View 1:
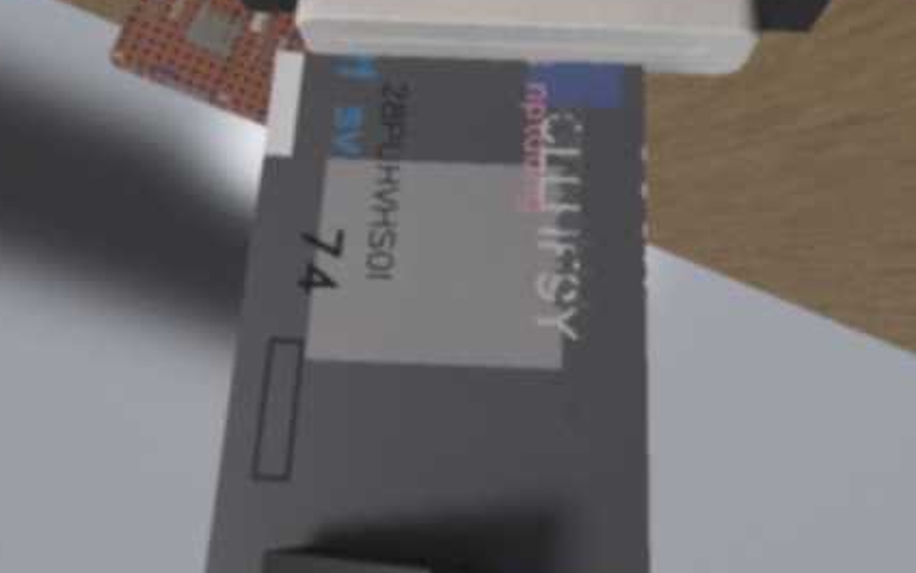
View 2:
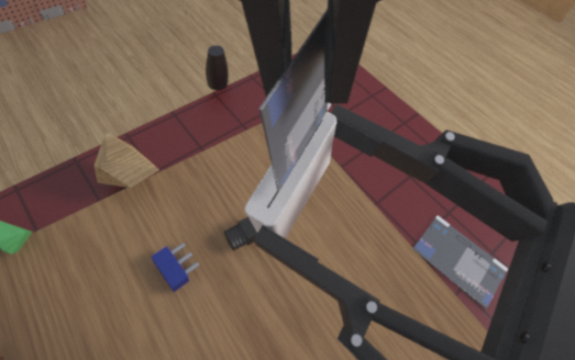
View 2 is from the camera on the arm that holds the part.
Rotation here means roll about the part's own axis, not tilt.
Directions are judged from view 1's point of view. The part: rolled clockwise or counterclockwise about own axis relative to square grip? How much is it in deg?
clockwise, 28°
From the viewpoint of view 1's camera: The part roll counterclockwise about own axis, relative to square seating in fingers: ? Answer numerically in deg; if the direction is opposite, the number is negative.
-28
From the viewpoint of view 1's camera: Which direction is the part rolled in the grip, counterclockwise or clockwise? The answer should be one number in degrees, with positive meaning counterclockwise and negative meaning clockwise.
-28
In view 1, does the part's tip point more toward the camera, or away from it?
away
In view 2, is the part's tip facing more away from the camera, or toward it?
away
